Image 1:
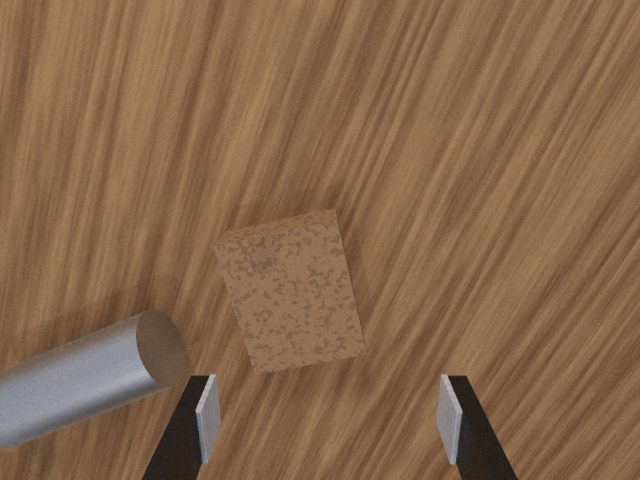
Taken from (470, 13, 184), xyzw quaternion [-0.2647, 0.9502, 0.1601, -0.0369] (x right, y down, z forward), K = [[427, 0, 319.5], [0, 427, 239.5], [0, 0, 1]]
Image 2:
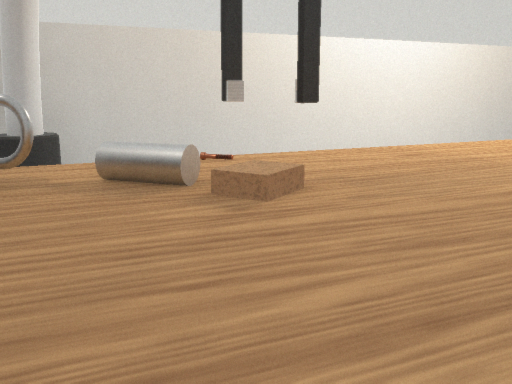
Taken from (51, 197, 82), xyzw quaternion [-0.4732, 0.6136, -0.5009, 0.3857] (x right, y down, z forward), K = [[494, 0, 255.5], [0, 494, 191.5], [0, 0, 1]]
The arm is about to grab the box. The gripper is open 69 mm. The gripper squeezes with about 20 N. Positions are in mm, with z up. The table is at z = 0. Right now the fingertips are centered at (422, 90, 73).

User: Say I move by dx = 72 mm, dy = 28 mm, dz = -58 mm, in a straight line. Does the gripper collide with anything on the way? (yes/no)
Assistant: yes

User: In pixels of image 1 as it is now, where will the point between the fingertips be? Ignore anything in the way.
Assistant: (153, 281)

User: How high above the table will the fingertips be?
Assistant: 15 mm
